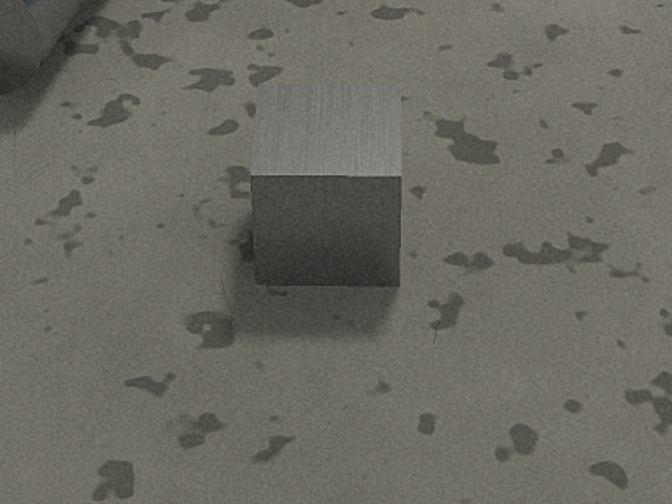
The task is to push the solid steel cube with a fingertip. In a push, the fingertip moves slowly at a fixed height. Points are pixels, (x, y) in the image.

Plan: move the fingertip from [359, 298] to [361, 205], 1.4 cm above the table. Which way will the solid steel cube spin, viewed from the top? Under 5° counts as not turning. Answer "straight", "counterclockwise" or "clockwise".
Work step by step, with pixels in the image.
In the image, it goes mostly up.
The center of mass is at [328, 184]. Projected to the push's height, it's at [328, 190].
The push's line passes right of the center of mass.
Pushing up, right of the center of mass, turns it counterclockwise.
Answer: counterclockwise
